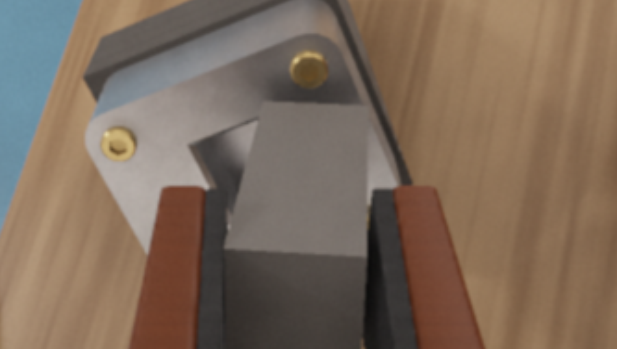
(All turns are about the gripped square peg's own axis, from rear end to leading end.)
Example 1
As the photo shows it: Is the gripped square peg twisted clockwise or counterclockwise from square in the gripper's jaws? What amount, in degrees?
0°
